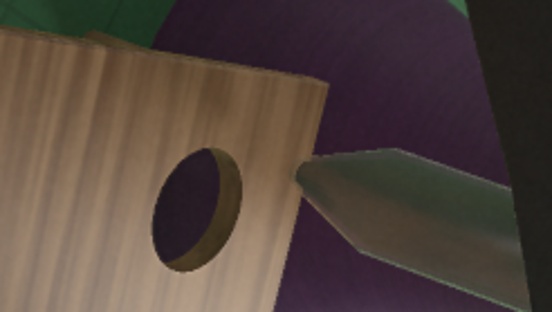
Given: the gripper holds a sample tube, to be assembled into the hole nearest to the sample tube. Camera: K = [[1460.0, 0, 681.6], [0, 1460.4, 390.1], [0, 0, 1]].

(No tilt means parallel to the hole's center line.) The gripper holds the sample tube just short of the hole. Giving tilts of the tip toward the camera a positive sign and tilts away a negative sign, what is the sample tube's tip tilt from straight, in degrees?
+4°
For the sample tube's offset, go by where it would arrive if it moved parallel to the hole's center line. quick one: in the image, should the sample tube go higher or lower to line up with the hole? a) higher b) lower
b
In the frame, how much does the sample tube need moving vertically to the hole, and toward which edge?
8 mm, toward the bottom edge
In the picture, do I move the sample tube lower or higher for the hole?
Move it lower in the picture.
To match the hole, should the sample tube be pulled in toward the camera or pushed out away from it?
Pulled in
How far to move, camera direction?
6 mm toward the camera.
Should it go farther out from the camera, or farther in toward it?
Farther in toward the camera, 6 mm.
